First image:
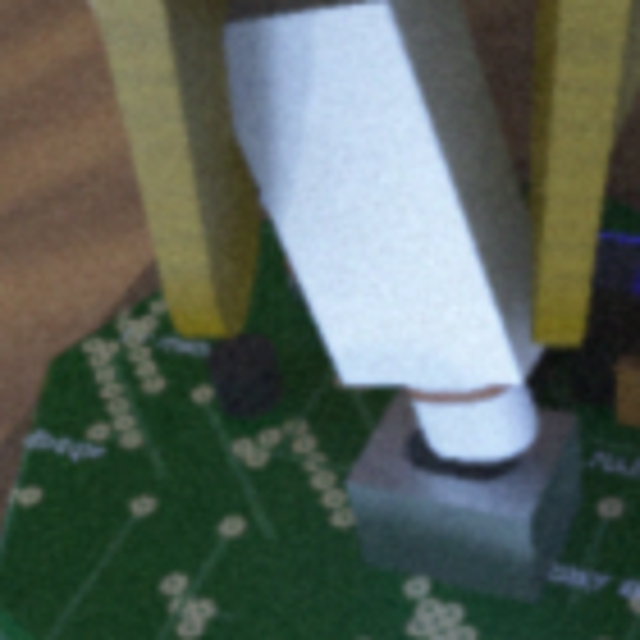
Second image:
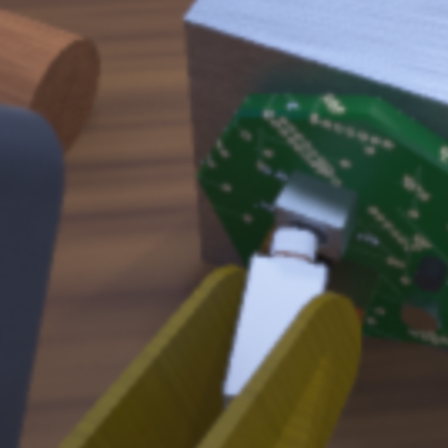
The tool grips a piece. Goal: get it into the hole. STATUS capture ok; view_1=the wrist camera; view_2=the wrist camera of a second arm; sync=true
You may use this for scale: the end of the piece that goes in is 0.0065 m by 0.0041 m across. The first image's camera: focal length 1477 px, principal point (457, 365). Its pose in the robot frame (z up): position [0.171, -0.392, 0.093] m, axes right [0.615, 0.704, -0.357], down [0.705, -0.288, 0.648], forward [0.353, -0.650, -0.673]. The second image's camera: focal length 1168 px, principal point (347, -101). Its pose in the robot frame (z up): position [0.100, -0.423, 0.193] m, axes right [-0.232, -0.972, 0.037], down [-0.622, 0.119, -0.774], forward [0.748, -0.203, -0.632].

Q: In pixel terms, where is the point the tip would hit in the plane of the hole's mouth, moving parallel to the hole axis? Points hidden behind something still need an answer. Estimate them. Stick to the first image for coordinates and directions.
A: (486, 451)

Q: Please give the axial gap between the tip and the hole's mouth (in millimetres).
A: 1.2

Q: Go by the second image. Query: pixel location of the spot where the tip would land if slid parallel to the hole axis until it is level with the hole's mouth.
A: (299, 230)

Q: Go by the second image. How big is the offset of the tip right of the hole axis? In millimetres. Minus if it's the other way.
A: -1.3

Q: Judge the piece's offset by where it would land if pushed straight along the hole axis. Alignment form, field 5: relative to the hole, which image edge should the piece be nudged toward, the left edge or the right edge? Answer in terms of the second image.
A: Right edge

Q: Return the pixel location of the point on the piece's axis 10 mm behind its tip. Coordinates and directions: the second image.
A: (284, 296)

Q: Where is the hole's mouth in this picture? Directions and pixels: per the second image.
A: (307, 232)

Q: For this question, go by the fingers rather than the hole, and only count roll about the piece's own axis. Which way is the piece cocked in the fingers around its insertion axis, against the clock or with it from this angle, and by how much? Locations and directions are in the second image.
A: With the clock, 23°

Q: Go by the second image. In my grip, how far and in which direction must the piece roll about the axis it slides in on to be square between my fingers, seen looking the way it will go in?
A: 23° counterclockwise

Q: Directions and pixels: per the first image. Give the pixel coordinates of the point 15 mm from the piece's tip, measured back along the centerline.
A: (397, 206)

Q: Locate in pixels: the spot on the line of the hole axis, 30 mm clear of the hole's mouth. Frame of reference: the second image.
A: (220, 407)

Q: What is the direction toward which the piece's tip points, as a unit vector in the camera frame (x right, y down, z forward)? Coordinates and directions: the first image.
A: [0.30, 0.80, 0.53]

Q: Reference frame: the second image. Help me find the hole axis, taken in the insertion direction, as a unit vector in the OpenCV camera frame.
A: [0.37, -0.58, 0.73]

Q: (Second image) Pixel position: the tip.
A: (296, 236)

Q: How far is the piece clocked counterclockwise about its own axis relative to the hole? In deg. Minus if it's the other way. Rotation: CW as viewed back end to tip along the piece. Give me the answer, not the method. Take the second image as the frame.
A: -2

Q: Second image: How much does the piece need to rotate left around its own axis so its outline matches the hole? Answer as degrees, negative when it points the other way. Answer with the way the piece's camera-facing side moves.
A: 2

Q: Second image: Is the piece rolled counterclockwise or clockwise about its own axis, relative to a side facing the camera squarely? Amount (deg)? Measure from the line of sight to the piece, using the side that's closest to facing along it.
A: Can't tell exactly from this view: probably between 9° clockwise and 24° counterclockwise. I'd look again from closer, or from another side.

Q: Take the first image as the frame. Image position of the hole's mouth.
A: (462, 448)

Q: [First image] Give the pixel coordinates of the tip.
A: (484, 435)
